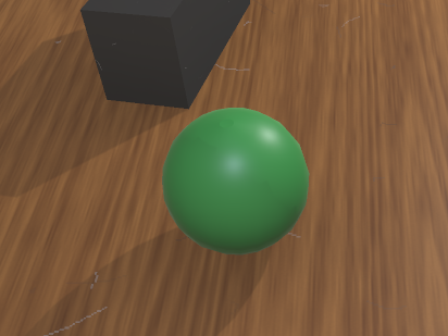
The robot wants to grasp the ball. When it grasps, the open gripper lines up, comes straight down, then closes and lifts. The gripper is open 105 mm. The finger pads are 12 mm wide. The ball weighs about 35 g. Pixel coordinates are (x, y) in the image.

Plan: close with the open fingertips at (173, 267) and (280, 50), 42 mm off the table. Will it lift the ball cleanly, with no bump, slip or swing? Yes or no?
No
